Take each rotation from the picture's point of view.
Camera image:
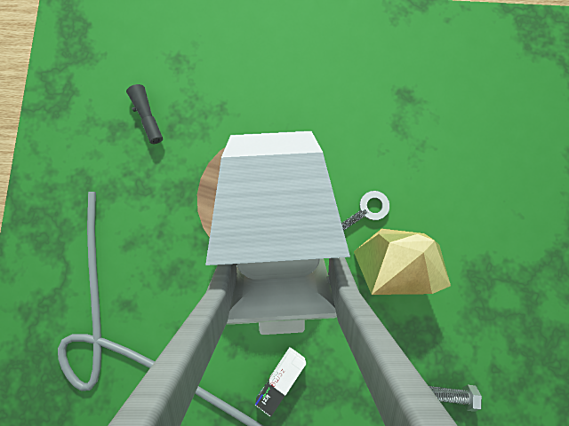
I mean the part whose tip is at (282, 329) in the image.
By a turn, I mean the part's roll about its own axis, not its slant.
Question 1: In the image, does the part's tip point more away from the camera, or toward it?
away

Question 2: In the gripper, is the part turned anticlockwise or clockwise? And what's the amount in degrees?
anticlockwise, 2 degrees

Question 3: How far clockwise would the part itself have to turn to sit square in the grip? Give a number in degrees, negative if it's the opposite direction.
2
